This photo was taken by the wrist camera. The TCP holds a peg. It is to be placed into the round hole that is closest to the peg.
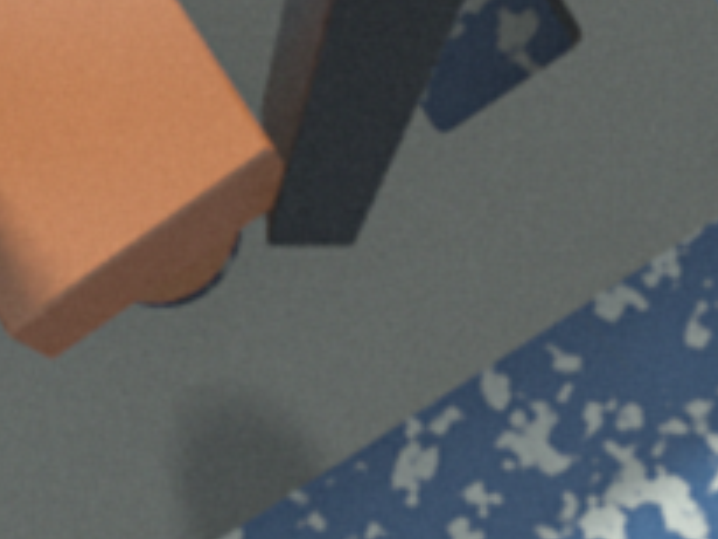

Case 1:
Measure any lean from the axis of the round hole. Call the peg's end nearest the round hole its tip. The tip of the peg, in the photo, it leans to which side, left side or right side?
right
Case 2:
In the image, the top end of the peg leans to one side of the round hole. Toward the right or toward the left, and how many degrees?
Toward the left, 11.0°
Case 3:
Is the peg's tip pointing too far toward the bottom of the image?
Yes
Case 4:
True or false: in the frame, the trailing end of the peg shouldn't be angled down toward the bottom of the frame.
False
